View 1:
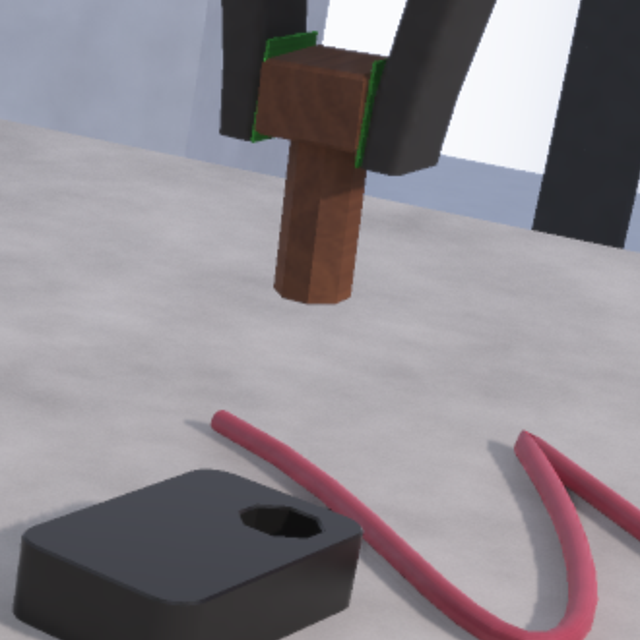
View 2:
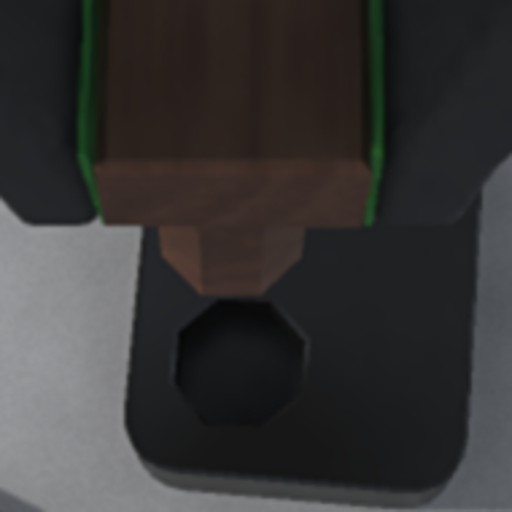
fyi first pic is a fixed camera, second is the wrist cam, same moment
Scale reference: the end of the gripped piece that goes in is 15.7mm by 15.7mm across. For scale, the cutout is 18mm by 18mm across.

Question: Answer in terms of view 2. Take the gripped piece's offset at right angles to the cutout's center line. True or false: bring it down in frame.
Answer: True

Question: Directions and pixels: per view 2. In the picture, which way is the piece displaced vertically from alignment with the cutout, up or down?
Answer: Up

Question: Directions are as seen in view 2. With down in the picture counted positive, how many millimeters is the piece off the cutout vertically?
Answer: -3.9 mm

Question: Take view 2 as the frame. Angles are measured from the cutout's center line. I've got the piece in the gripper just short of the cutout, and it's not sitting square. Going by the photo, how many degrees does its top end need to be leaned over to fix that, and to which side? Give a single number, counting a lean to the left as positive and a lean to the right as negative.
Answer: 2°

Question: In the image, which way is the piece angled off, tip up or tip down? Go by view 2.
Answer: Tip down

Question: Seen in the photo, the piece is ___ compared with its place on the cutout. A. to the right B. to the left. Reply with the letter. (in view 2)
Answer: A

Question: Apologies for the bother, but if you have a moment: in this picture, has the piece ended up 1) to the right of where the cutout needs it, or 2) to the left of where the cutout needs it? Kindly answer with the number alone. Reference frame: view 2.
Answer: 1

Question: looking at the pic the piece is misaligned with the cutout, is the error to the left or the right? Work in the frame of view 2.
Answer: to the right
